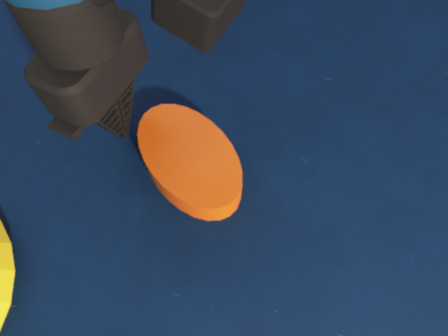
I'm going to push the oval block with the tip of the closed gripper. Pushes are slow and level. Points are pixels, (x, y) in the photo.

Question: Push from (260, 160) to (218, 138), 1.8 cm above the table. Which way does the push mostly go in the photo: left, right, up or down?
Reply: left

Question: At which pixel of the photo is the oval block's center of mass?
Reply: (189, 160)

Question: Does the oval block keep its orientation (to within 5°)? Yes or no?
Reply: No
